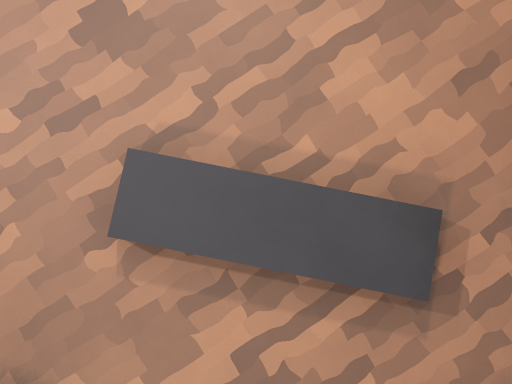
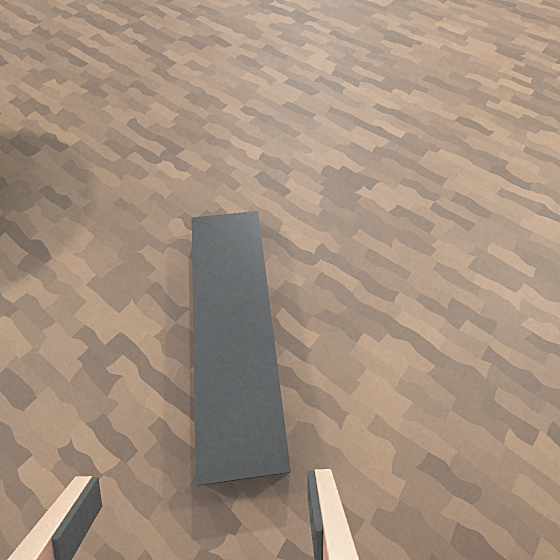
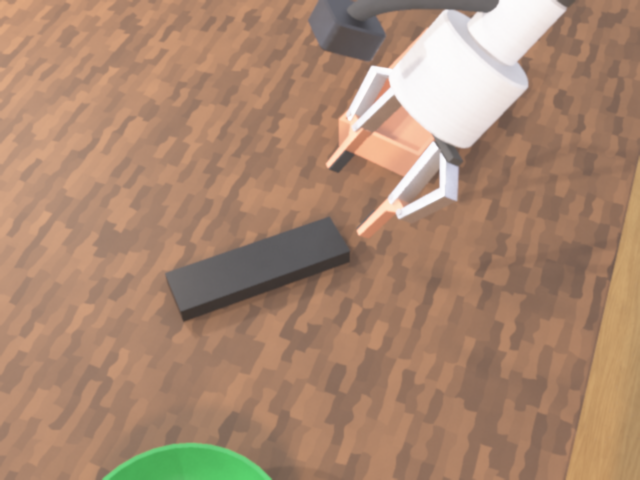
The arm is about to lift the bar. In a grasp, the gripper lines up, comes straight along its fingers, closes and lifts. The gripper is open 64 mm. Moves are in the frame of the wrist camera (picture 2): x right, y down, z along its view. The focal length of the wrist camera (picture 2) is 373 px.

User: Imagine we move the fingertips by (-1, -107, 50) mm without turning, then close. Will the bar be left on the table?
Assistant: Yes.

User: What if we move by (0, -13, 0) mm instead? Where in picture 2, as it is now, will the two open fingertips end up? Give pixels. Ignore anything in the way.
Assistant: (101, 449) and (307, 443)

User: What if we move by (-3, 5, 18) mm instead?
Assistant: (118, 476) and (296, 471)

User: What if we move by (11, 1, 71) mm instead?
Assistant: (192, 413) and (319, 409)

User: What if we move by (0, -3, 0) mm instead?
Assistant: (101, 482) and (307, 476)
